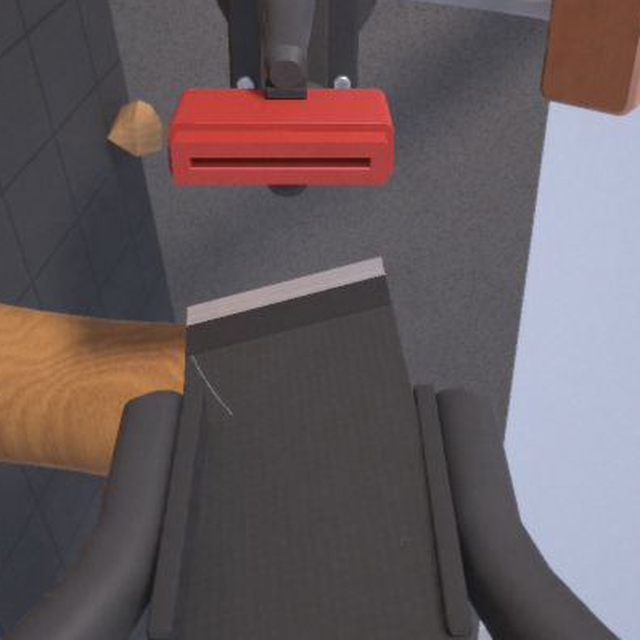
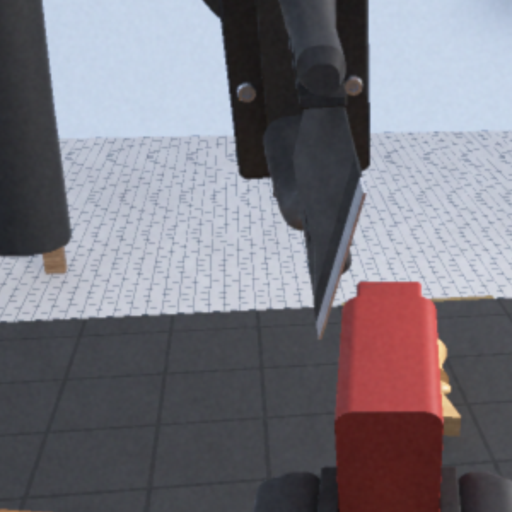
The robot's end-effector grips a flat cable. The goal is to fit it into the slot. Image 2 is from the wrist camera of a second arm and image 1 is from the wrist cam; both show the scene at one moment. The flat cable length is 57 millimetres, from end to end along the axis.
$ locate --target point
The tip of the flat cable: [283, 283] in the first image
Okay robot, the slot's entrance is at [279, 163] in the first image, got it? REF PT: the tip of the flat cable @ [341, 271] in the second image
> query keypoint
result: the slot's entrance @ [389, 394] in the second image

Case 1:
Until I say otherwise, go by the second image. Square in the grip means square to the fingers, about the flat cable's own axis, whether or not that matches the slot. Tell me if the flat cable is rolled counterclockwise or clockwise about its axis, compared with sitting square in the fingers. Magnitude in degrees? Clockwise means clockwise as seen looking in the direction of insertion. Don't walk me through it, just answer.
Counterclockwise, 15°
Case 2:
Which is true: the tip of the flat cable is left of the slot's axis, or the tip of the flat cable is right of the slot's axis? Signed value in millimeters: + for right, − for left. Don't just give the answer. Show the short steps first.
Tip at [341, 271], slot at [389, 394]
Gap along the axis ≈ 27.0 mm
Pushed straight in, it lands at [332, 387]
Its miss has a component of 57.0 px left
Scale that way ≈ 7.55 px/mm
Offset = 57.0 / 7.55 = 7.5 mm
=> -7.5
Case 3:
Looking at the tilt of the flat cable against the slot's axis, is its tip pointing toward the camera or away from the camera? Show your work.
Tip at [341, 271]
50 mm back along its center line: [311, 112]
If it were straight, that would be at [351, 129]
The difference has a component of 16.6 px toward the camera
At about 4.67 px/mm, that's 16.6 / 4.67 = 3.6 mm
Its rear end leans asin(3.6 / 50) = 4° that way, so its tip points away from the camera
=> Away
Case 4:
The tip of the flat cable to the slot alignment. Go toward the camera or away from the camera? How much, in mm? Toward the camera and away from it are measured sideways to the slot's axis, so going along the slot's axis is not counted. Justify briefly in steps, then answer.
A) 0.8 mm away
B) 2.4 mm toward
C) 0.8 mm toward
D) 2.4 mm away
The second image: tip at [341, 271], slot at [389, 394]
The first image: tip at [283, 283], slot at [279, 163]
Let g be the gap along the axis, d the offset away from the second image's camera, and s the offset to the right in the second image
s ≈ -7.6 mm
In the second image it looks 19.2 mm out along the axis: 0.68 g - 0.73 d - 0.04 s = 19.2
In the first image it looks 1.9 mm across the axis (right is positive): -0.99 d - 0.14 s = 1.9
Solving: g = 26.9 mm, d = -0.8 mm
=> A
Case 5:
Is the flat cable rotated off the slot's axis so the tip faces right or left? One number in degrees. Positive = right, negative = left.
9
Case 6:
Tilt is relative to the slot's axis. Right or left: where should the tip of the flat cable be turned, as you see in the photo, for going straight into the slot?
left
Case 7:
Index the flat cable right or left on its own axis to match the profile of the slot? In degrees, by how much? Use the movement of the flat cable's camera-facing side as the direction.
Left, 16°
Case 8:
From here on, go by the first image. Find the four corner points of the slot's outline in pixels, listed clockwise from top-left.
[189, 158], [369, 158], [369, 167], [190, 167]
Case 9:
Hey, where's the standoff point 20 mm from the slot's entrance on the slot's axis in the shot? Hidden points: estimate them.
[275, 216]
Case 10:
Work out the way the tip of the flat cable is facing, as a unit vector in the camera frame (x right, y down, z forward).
[-0.09, -0.60, 0.79]
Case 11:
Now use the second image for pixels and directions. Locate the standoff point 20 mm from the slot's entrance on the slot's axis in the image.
[389, 304]
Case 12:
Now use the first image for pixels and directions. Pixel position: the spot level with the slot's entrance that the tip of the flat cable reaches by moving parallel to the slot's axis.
[287, 202]
